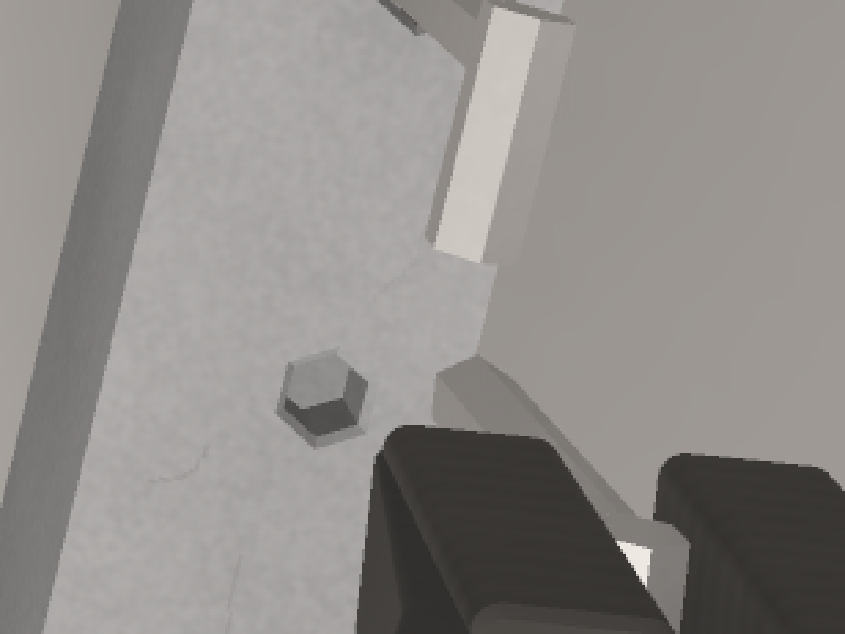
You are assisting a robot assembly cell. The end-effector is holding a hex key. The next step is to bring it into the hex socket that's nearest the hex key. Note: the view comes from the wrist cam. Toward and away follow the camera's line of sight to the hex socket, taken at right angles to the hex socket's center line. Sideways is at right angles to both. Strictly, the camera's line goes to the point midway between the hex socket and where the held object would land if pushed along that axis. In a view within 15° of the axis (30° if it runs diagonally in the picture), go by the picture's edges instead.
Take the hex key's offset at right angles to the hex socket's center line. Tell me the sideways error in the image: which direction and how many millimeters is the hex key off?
Right, 7.2 mm
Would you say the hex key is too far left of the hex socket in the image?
No
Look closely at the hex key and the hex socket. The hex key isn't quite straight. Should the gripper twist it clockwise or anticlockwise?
clockwise
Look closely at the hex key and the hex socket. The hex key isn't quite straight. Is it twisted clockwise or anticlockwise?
anticlockwise
